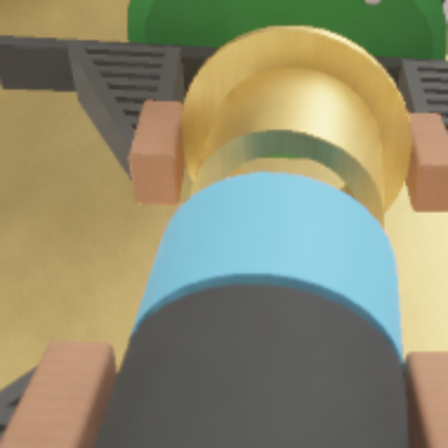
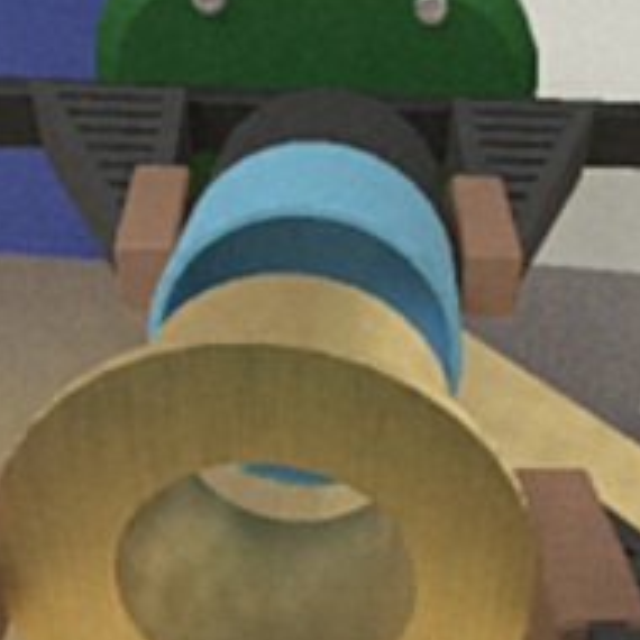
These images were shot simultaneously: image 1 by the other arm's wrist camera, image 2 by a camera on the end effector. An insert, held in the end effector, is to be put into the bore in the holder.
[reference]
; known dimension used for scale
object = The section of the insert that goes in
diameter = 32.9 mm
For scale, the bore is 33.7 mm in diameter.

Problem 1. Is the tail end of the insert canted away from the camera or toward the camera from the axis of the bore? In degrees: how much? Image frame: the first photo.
0°
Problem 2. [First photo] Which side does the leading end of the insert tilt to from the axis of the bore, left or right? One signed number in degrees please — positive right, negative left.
0
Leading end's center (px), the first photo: x=287, y=222
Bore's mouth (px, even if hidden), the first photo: x=279, y=277
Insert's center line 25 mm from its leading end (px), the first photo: x=297, y=148
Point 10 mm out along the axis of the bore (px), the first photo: x=284, y=239
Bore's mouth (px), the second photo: x=306, y=359
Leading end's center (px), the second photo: x=294, y=425
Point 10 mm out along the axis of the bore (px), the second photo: x=299, y=402
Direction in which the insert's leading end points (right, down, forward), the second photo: [-0.01, -0.59, 0.81]
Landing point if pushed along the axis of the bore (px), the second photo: x=304, y=358
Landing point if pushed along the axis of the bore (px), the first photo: x=280, y=277
